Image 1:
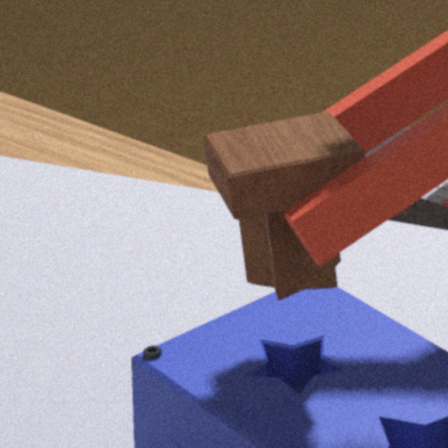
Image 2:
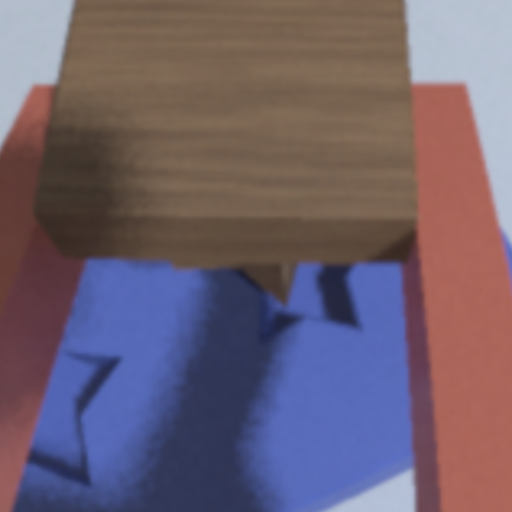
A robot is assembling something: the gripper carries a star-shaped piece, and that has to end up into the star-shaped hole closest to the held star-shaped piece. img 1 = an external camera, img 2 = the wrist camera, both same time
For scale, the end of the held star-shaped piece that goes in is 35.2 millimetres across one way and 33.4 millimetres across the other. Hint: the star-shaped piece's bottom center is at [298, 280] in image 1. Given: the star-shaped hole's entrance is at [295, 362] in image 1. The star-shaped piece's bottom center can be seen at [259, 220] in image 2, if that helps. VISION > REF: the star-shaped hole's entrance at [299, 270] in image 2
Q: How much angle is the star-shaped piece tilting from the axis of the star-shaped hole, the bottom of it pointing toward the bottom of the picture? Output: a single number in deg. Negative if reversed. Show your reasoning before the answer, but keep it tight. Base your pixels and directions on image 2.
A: Bottom at [259, 220]
50 mm back along its center line: [233, 66]
If it were straight, that would be at [177, 97]
The difference has a component of 26.7 px toward the top of the picture
At about 6.49 px/mm, that's 26.7 / 6.49 = 4.1 mm
Its rear end leans asin(4.1 / 50) = 5° that way, so its bottom points toward the bottom of the picture
Final answer: 5
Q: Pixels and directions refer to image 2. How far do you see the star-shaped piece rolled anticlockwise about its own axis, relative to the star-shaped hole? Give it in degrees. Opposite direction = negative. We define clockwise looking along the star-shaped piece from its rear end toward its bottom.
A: -26
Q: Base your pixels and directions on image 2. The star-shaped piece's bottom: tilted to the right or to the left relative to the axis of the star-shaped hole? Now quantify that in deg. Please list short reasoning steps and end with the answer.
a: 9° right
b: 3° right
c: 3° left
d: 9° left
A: Bottom at [259, 220]
50 mm back along its center line: [233, 66]
If it were straight, that would be at [177, 97]
The difference has a component of 54.2 px to the right
At about 7.2 px/mm, that's 54.2 / 7.2 = 7.5 mm
Its rear end leans asin(7.5 / 50) = 9° that way, so its bottom points to the left
Final answer: d
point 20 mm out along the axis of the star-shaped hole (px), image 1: [295, 315]
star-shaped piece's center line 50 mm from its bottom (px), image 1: [282, 150]
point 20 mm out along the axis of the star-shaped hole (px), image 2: [281, 243]
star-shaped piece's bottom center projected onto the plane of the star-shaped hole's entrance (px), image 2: [294, 272]
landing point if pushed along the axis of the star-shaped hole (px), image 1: [297, 363]
